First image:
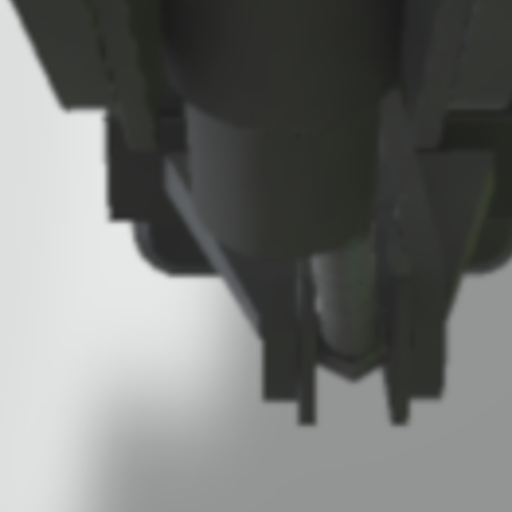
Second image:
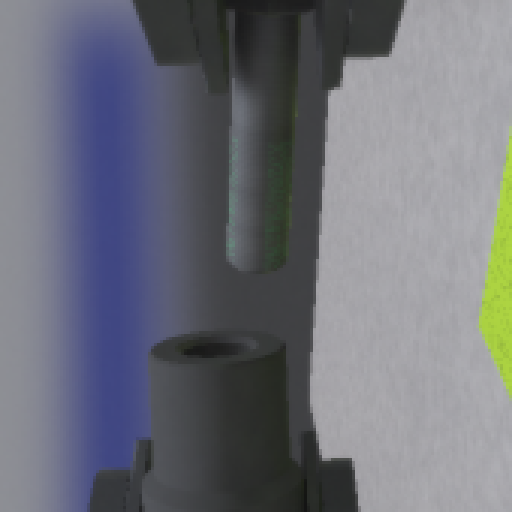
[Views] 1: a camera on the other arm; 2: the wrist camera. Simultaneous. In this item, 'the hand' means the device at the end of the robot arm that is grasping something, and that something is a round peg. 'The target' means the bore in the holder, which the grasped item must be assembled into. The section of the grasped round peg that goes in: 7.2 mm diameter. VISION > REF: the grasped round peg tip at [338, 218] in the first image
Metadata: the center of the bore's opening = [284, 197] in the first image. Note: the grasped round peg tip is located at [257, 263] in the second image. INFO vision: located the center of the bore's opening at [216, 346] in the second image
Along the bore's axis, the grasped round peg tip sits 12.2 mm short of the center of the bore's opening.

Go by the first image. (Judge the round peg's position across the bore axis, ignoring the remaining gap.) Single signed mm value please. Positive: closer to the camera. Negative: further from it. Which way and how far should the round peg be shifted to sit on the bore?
9.9

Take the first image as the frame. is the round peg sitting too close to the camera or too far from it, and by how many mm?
too far from the camera, 9.9 mm

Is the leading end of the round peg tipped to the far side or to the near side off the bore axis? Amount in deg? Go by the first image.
18° to the near side

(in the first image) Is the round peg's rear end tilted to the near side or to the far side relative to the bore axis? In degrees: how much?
18° to the far side

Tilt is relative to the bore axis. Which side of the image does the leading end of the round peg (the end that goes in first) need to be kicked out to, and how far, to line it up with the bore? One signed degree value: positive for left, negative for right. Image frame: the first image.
-4°

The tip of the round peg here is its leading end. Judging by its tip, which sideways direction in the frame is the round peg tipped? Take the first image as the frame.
Left

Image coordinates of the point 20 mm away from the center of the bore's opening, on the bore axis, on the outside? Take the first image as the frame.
[285, 334]

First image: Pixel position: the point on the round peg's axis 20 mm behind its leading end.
[347, 294]

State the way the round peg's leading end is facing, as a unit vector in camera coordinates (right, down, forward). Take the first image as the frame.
[-0.08, -0.52, -0.85]

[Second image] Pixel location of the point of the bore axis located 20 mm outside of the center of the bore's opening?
[209, 190]

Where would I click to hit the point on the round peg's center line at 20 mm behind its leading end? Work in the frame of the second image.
[264, 103]

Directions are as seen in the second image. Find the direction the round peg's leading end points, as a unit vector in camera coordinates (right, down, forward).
[-0.05, 0.94, 0.34]

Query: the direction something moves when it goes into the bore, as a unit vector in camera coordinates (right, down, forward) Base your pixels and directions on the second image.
[0.04, 1.00, 0.03]

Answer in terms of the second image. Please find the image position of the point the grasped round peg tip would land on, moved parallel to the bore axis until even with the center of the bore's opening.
[261, 365]

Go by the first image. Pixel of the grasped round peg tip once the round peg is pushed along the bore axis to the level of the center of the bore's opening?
[341, 132]

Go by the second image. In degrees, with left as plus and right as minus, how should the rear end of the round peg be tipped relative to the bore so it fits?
+4°

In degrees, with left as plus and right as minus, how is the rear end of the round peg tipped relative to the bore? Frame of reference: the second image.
-4°

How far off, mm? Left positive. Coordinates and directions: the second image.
-5.4 mm
